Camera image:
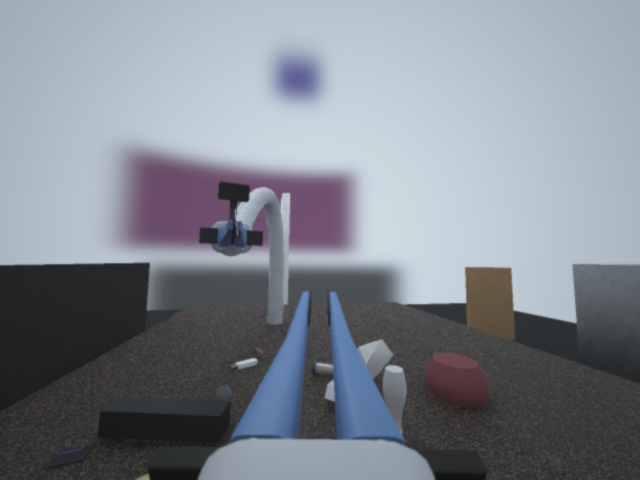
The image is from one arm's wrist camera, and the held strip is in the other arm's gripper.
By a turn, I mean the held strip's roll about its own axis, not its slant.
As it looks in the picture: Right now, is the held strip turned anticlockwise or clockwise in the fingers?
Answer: Anticlockwise

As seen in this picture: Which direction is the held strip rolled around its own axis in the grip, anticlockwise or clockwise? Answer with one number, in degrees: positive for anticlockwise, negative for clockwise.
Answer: +7
